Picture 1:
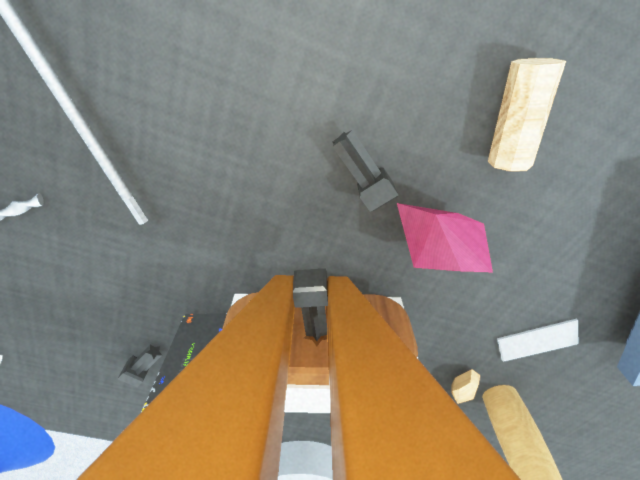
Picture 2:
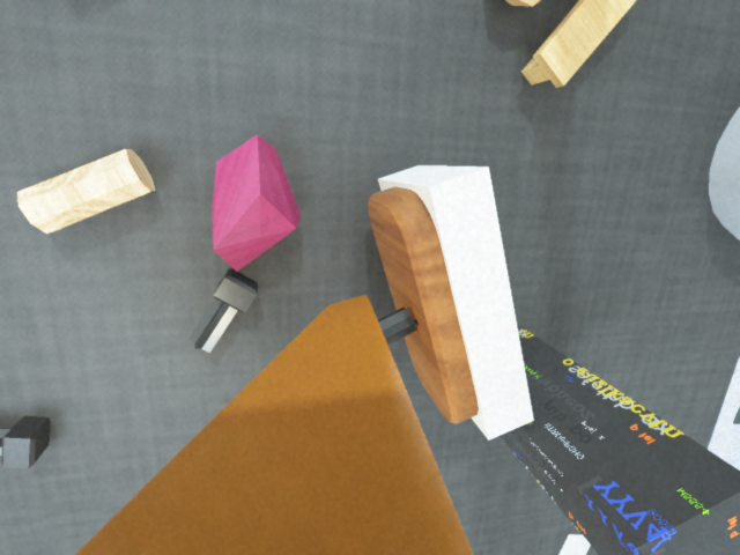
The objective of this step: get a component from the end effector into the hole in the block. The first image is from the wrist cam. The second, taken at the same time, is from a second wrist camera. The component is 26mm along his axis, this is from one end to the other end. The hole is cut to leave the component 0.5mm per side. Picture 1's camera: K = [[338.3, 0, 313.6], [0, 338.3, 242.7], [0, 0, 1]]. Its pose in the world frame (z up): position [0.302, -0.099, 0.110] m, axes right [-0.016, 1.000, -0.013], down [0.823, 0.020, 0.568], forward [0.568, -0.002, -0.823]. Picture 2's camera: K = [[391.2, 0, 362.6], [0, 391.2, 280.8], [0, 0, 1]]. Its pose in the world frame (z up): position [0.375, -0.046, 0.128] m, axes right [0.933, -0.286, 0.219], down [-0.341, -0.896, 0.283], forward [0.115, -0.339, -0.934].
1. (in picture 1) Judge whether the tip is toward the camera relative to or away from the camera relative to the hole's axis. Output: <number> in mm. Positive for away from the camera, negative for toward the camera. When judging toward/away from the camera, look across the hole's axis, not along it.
1
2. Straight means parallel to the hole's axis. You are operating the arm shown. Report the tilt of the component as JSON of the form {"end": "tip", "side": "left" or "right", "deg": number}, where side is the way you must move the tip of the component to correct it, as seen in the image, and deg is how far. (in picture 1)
{"end": "tip", "side": "left", "deg": 7}
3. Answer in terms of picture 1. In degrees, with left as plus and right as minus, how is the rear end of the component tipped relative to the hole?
+7°
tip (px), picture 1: (316, 332)
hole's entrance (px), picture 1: (316, 335)
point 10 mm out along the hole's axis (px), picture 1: (317, 315)
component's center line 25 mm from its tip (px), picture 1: (309, 279)
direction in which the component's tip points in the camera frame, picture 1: [0.10, 0.82, 0.56]
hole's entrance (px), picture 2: (413, 317)
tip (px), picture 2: (410, 317)
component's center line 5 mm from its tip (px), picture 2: (395, 325)
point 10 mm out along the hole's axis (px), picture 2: (381, 330)
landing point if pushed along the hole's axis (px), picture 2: (412, 317)
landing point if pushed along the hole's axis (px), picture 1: (316, 333)
